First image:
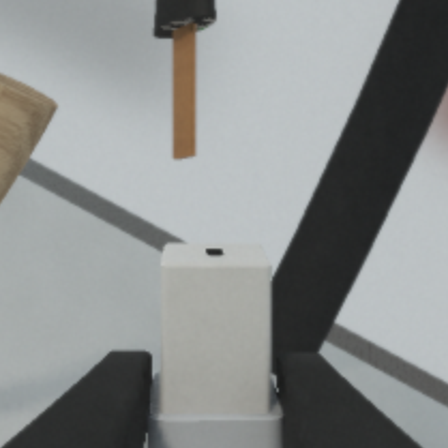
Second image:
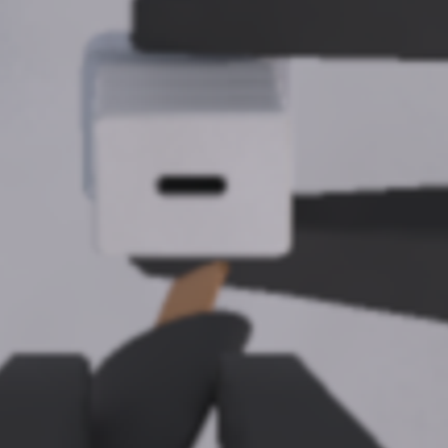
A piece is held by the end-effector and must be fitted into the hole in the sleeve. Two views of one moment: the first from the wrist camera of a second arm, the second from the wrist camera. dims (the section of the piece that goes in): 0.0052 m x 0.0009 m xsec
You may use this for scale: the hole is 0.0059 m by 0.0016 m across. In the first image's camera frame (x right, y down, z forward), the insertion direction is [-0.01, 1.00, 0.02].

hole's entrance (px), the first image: x=214, y=252
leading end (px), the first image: x=184, y=157
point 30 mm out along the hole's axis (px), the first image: x=216, y=4
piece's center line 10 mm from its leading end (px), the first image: x=184, y=76
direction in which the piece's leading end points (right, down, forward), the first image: [0.01, 0.99, -0.13]
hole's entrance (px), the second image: x=191, y=185
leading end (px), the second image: x=198, y=275
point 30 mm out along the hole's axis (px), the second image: x=201, y=320
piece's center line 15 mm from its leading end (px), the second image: x=171, y=352
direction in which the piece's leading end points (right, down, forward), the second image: [0.16, -0.18, 0.97]
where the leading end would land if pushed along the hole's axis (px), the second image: x=195, y=227
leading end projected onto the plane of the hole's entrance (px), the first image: x=183, y=252
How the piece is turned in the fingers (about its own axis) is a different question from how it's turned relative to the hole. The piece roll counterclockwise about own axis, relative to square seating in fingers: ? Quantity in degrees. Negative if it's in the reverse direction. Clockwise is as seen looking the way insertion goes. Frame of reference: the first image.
29
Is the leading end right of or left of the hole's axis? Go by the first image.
left
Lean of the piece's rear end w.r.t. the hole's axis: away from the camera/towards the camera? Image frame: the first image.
away
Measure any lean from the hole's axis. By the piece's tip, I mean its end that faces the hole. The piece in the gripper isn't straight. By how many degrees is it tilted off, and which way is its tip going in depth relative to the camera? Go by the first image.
9°, tip toward the camera
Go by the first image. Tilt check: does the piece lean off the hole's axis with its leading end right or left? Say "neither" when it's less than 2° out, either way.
neither
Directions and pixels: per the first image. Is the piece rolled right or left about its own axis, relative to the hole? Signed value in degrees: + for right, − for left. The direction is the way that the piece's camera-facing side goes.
29
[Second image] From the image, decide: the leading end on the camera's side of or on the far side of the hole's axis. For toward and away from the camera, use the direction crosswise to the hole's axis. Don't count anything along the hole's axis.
far side
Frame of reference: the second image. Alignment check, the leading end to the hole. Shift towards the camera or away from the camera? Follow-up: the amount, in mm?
3.8 mm towards
